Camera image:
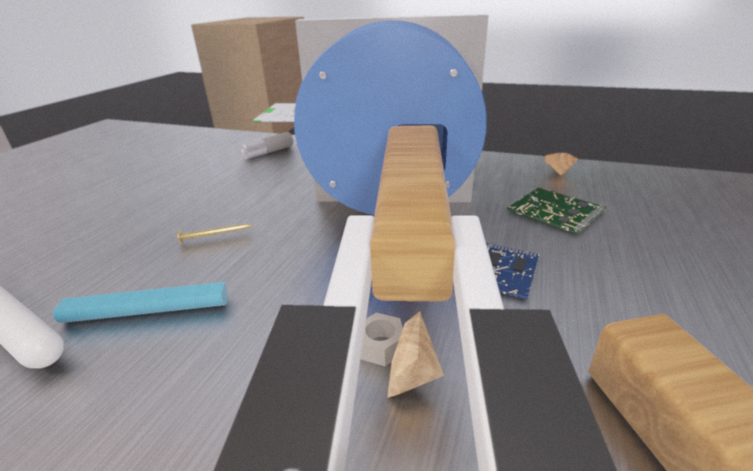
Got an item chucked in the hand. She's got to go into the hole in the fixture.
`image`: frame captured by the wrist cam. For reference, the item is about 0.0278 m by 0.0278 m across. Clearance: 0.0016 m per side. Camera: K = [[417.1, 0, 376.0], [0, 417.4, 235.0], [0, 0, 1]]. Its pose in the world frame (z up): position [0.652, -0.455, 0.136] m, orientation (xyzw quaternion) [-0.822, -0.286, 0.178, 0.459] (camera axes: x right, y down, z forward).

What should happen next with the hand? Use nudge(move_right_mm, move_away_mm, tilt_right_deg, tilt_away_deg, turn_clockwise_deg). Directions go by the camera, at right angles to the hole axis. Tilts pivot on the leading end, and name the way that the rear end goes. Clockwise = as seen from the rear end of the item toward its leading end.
nudge(4.3, 1.1, 0, 0, 1)

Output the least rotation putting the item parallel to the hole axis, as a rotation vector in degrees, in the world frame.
[0, 0, 0]

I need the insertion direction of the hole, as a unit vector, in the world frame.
[-0.57, 0.82, 0.00]

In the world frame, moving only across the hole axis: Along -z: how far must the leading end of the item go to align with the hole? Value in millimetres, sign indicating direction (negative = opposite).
1.0
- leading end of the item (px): (412, 149)
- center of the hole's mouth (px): (420, 150)
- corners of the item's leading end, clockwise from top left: (388, 126), (437, 125), (435, 171), (389, 172)
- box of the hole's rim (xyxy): [393, 123, 448, 174]
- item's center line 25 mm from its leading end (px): (412, 165)
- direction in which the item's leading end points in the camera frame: [0.08, -0.52, 0.85]
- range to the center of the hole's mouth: 25.1 cm
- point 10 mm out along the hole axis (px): (420, 156)
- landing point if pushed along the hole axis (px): (412, 148)
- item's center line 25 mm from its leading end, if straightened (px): (412, 165)
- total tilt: 0 degrees
